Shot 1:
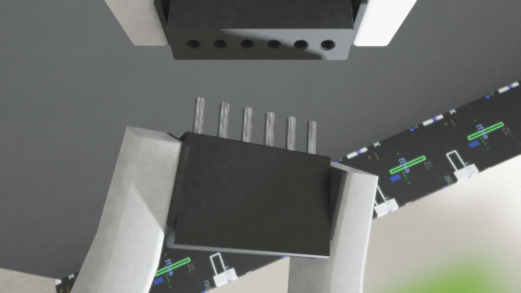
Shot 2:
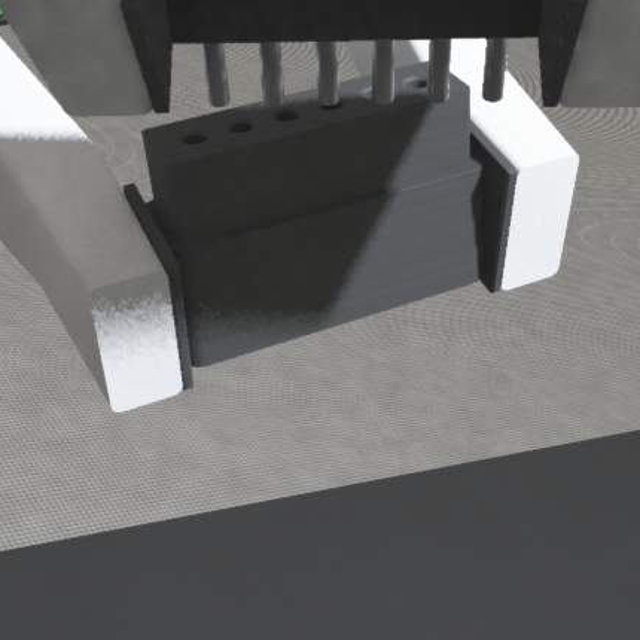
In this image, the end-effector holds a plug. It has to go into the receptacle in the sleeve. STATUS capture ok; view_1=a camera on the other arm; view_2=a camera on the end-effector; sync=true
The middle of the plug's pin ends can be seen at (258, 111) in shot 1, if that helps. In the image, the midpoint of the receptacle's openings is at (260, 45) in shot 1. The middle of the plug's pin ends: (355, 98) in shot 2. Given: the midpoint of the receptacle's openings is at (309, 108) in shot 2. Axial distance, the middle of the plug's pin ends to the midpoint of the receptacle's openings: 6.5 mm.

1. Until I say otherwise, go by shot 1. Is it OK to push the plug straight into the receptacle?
No. Swing the plug's tail end 3° right and 11° closer to the camera, pivoting on its leading end. Roll it 25° counterclockwise, as seen from its tail end. Shift the plug 13.2 mm closer to the camera. Then guide it straight in.

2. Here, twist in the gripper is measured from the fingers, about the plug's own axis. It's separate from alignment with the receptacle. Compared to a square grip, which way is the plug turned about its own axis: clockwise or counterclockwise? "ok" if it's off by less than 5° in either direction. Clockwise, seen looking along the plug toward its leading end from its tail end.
ok

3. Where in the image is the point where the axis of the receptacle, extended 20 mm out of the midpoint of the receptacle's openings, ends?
(260, 137)

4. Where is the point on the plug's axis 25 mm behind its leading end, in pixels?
(252, 232)

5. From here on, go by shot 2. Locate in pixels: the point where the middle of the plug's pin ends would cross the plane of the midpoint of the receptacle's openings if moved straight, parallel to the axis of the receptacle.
(359, 161)

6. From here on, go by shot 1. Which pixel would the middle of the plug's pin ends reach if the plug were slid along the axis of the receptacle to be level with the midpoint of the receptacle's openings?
(258, 85)
